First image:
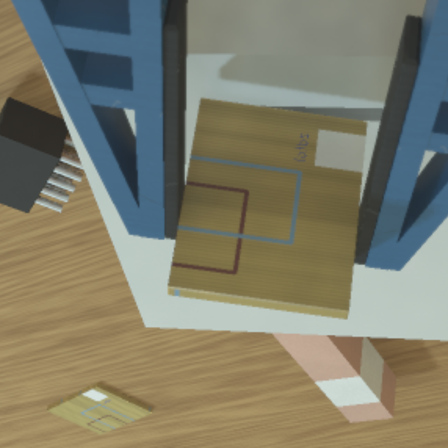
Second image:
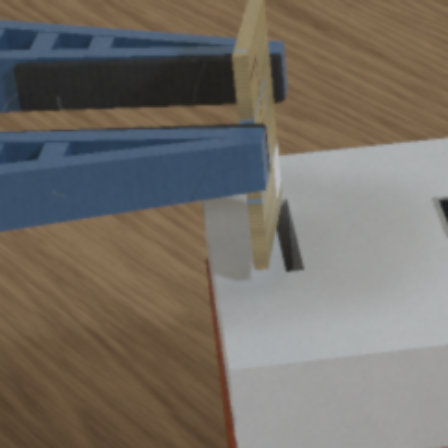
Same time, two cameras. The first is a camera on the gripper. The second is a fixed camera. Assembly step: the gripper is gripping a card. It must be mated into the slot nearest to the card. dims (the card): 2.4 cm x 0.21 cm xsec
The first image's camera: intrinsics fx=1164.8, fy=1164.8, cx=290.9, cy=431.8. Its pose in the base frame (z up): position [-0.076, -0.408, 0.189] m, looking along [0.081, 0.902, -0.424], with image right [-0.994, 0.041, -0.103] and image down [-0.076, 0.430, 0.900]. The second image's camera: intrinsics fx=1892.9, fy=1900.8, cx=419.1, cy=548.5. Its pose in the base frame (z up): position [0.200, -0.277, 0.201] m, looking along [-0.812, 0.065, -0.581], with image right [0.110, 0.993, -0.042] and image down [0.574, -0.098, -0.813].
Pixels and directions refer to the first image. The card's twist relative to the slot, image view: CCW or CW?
CW
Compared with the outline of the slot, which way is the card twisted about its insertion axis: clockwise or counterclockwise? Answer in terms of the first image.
It's twisted clockwise.
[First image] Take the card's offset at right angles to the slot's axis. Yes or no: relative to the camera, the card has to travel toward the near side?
No
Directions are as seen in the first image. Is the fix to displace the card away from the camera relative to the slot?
Yes
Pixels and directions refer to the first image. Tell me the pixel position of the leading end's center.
(283, 113)
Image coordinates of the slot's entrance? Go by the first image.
(316, 113)
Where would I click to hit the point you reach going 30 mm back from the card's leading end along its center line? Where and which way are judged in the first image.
(259, 291)
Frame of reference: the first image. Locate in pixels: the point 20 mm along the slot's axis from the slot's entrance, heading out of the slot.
(303, 226)
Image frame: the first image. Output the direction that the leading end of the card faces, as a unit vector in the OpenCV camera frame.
[0.10, -0.90, 0.42]
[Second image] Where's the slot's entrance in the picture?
(286, 234)
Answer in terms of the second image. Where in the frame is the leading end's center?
(268, 233)
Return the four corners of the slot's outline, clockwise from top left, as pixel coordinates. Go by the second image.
(269, 200), (287, 199), (304, 270), (285, 272)
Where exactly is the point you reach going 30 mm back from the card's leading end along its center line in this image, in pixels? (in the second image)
(249, 36)
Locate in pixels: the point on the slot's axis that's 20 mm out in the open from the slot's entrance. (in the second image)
(275, 108)
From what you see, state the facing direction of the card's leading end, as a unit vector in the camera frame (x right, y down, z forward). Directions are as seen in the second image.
[0.04, 0.81, 0.58]
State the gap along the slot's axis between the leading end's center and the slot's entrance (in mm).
2.6 mm
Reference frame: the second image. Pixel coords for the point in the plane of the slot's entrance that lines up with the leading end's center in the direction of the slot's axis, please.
(270, 248)
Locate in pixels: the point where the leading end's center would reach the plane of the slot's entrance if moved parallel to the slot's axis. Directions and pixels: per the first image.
(285, 99)
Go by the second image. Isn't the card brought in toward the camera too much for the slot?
Yes
